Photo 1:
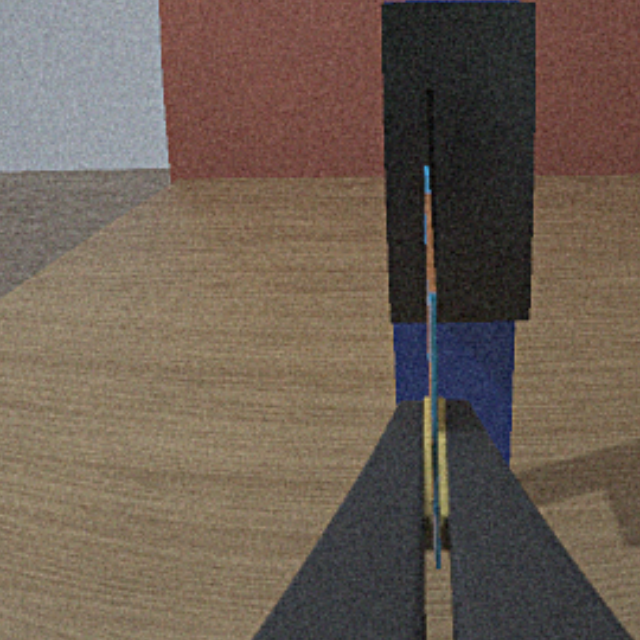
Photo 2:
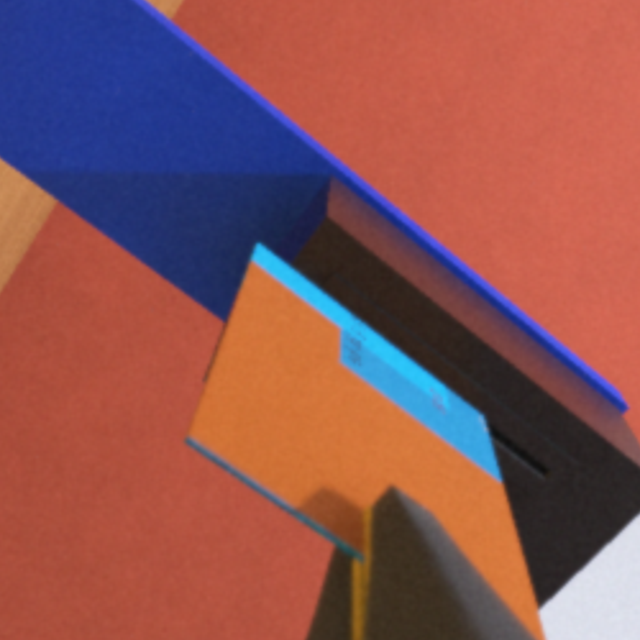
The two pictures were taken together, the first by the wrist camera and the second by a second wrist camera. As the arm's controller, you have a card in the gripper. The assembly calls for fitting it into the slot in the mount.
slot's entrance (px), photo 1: x=432, y=193
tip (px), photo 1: x=428, y=263
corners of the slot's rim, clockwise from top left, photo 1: x=428, y=93, x=434, y=93, x=436, y=286, x=430, y=286
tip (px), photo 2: x=374, y=334
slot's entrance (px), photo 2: x=445, y=396
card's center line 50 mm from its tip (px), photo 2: x=379, y=444
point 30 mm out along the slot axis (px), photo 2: x=459, y=461
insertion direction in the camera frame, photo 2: [0.00, -0.49, 0.87]
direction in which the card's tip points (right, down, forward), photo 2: [0.00, -0.49, 0.87]
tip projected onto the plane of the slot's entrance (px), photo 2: x=373, y=332
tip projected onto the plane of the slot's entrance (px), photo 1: x=428, y=261

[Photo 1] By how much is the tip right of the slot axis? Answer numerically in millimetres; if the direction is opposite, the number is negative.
-1.7

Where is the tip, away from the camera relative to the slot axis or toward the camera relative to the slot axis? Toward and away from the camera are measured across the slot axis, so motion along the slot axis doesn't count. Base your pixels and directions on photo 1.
away

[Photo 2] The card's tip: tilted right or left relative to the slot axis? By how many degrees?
0 degrees
